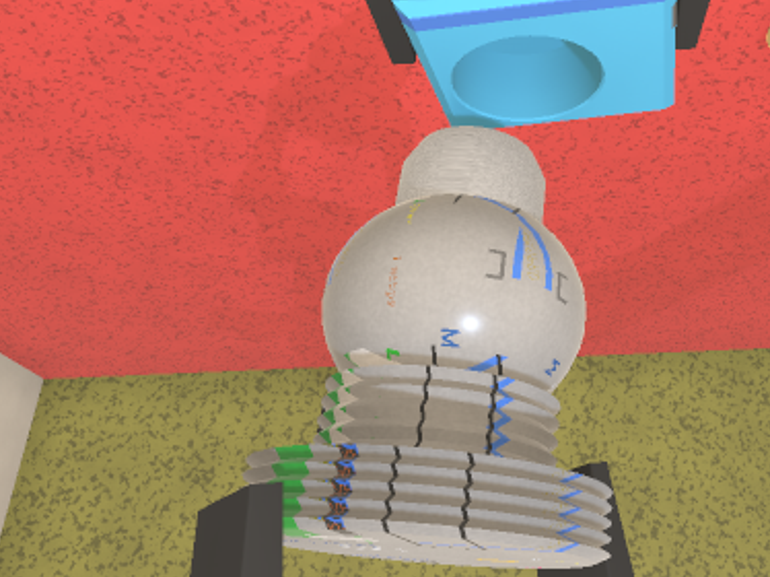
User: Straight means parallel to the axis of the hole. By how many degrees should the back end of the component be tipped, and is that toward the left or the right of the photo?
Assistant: 7°, toward the right.
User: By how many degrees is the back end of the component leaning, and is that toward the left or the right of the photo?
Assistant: 7°, toward the left.
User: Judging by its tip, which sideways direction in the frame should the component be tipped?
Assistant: Left
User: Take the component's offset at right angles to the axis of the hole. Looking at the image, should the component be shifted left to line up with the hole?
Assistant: No
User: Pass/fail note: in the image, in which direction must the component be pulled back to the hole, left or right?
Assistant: Right
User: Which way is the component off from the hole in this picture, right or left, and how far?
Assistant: Left, 10.3 mm
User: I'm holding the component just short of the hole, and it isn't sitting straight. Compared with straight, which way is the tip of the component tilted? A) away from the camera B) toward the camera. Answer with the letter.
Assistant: A
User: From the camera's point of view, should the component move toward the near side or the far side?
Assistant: Toward the near side.
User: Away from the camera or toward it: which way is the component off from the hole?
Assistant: away
